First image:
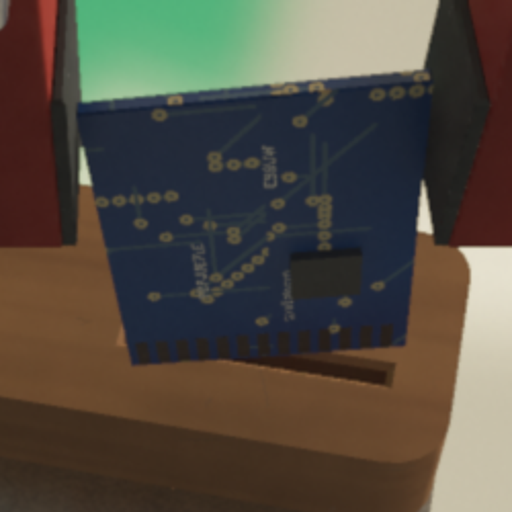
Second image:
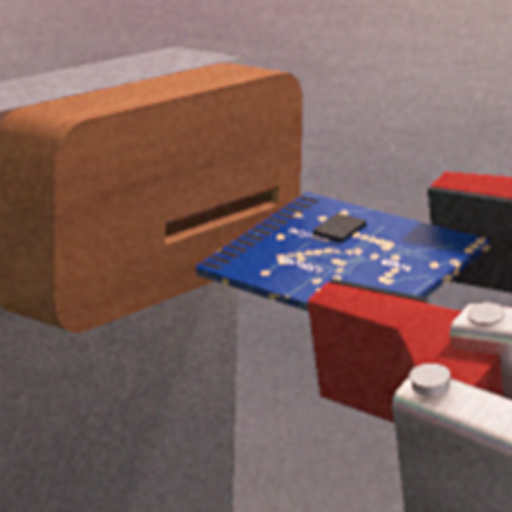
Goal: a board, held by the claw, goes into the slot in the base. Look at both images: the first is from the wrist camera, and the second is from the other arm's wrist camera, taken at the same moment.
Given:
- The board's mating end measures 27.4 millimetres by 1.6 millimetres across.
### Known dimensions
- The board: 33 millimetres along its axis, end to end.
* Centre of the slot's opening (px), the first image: (254, 353)
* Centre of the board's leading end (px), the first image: (266, 351)
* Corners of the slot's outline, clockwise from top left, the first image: (128, 326), (388, 367), (385, 382), (124, 340)
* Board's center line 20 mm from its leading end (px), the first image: (258, 212)
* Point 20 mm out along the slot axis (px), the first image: (257, 218)
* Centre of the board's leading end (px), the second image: (252, 232)
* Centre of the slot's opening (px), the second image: (224, 213)
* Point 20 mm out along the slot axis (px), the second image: (333, 238)
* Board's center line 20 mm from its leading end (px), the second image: (358, 263)
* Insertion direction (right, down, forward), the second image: [-0.73, -0.15, 0.67]
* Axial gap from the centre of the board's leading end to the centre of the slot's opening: 4.1 mm
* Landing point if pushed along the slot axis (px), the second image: (230, 227)
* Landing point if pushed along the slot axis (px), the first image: (265, 375)

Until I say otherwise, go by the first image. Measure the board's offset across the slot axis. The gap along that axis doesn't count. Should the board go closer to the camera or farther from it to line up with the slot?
Farther

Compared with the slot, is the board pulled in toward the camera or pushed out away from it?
Pulled in

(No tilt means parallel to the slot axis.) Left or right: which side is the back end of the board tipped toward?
Left

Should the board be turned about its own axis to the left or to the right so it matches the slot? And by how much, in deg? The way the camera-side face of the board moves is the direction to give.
13.9° left

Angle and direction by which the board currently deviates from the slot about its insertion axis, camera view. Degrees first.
13.9° counterclockwise
